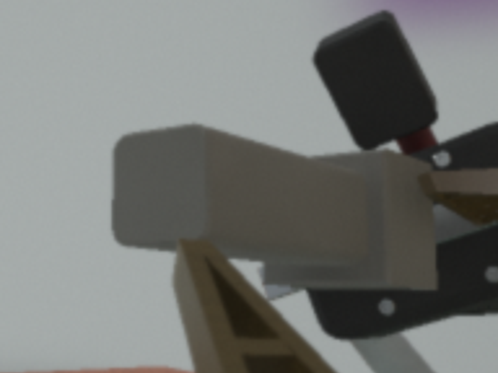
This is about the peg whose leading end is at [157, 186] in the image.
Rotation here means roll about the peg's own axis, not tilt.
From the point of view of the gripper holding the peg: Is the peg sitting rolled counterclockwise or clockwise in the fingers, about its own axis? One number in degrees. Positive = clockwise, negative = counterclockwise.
-19

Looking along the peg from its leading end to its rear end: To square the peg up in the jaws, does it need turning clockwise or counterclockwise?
counterclockwise

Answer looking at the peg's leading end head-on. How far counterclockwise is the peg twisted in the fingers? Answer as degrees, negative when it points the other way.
-19
